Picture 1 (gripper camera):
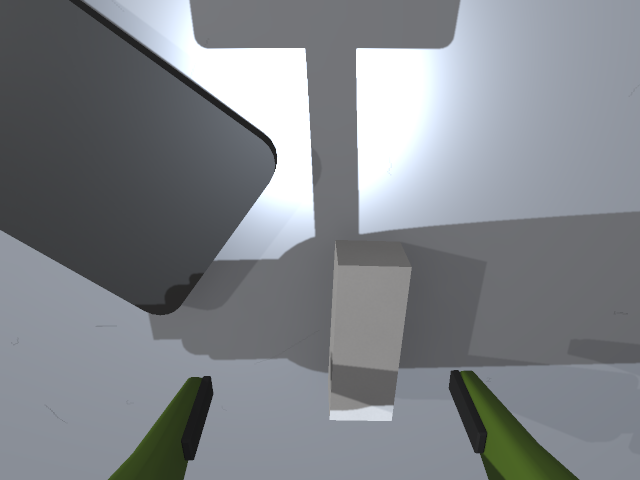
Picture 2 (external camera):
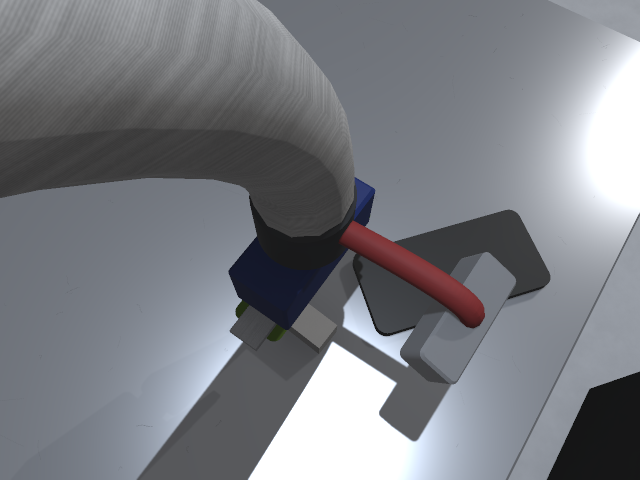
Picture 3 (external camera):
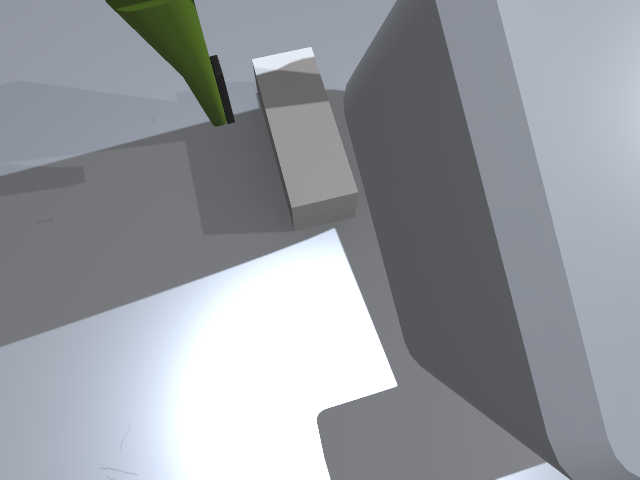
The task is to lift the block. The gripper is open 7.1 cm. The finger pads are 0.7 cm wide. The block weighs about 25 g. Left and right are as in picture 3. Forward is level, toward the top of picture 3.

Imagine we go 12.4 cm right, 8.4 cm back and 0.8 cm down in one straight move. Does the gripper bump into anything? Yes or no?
No
